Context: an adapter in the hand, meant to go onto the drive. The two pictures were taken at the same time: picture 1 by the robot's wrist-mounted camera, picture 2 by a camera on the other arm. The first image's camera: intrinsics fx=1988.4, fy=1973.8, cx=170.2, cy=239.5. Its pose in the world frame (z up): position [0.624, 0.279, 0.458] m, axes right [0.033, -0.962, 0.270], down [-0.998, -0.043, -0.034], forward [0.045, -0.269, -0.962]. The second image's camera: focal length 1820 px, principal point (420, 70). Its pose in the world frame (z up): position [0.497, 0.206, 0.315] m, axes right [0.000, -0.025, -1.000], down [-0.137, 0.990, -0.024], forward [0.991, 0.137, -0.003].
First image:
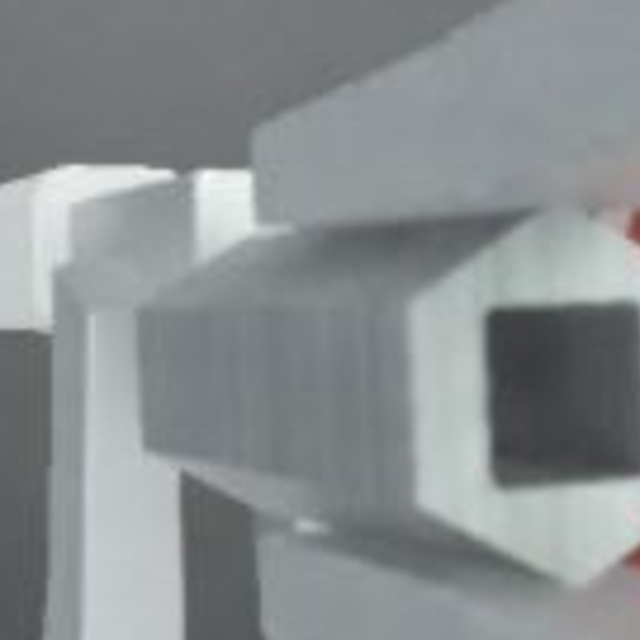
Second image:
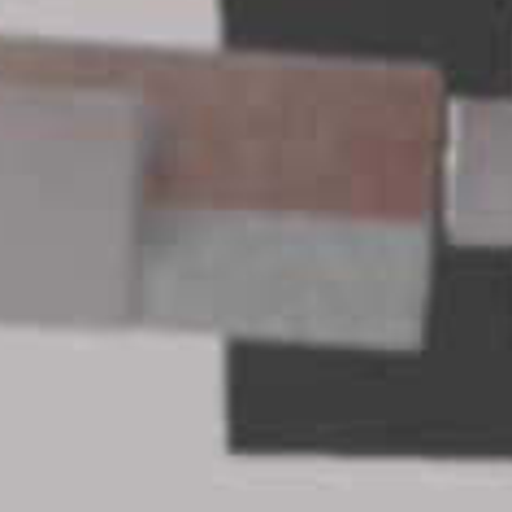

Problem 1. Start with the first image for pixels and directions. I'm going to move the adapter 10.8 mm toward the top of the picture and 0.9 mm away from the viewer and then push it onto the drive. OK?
Not yet. Swing the adapter's tail end 2° toward the viewer, pivoting on its leading end. Turn it 4° clockwise, as seen from its tail end. Then make that move, and push it straight on.
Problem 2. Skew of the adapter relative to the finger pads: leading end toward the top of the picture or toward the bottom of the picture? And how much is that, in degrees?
0°
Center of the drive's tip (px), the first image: (254, 232)
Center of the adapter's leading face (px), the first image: (252, 372)
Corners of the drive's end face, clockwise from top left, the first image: (196, 169), (313, 174), (311, 295), (194, 292)
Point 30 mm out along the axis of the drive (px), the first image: (407, 214)
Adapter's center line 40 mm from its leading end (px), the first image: (502, 389)
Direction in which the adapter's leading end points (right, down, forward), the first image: [-0.32, 0.04, 0.95]
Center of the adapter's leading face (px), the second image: (432, 203)
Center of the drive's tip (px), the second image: (450, 169)
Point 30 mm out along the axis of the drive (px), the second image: (52, 156)
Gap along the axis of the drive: 1.4 mm
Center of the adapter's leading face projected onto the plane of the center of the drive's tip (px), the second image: (453, 203)
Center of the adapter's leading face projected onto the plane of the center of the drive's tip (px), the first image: (246, 371)
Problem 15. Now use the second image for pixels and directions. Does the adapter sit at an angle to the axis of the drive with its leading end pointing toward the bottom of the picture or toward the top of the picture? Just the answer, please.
Down
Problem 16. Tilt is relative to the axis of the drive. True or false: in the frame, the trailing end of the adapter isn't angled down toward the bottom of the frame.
True
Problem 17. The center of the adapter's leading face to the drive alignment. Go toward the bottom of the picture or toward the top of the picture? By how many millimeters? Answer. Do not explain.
Up, 2.5 mm
